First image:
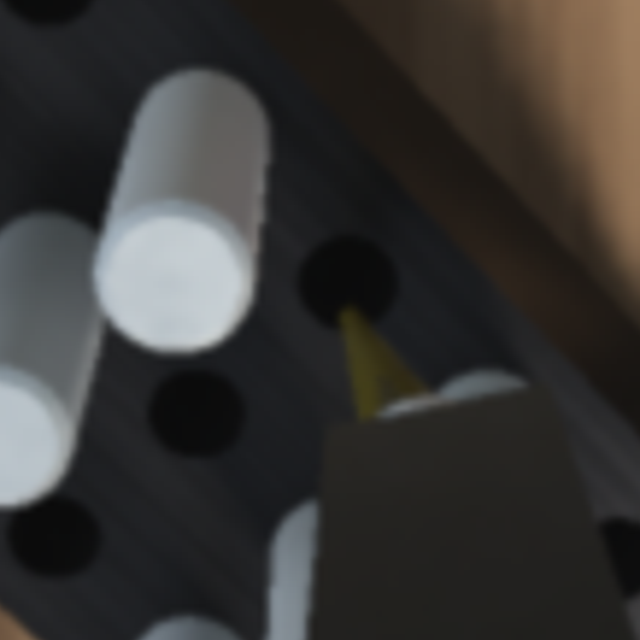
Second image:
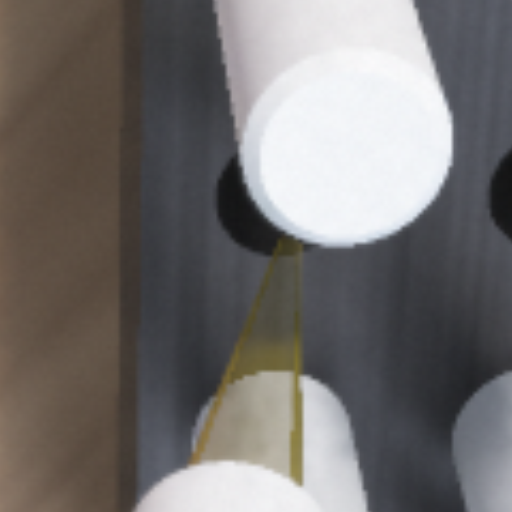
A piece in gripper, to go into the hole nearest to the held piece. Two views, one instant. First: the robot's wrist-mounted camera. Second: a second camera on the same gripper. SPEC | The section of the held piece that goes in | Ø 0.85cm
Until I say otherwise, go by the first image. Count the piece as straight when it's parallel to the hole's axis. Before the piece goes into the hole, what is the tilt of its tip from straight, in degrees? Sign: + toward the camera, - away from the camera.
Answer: -5°
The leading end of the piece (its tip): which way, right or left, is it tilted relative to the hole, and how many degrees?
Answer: Left, 7°
